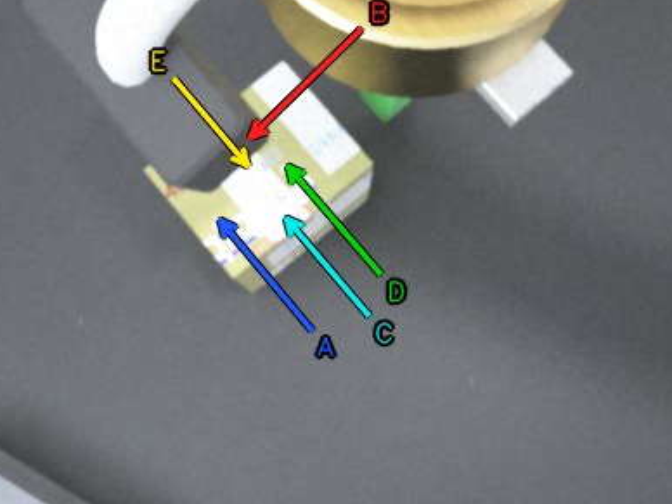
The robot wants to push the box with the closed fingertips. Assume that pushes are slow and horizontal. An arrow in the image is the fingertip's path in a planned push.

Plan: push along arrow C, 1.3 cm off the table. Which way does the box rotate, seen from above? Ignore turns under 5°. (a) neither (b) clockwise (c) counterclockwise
a
